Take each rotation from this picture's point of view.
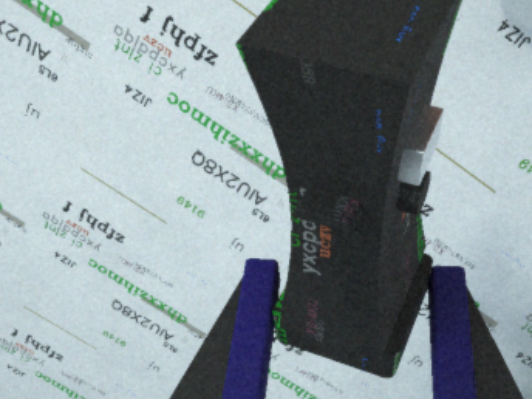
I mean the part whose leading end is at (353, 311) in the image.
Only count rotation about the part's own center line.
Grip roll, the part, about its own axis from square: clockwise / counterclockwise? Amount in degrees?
Clockwise, 18.6°
